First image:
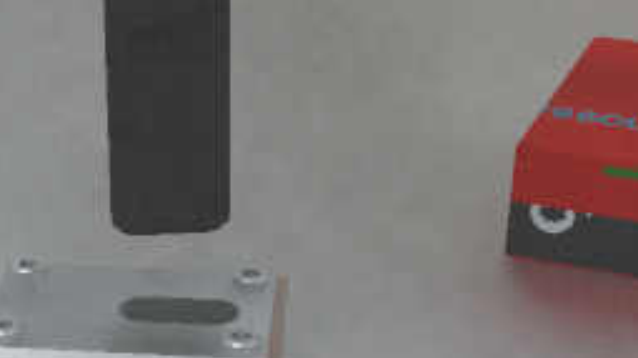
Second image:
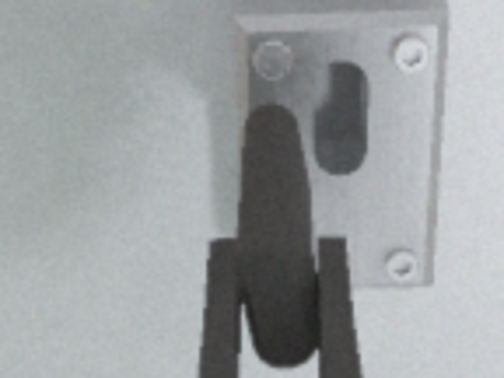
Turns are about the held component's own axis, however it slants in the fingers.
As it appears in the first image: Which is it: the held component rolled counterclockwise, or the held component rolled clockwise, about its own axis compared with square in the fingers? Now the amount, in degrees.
counterclockwise, 10°
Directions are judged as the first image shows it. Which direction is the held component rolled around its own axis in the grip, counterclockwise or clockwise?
counterclockwise
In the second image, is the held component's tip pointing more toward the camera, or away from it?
away
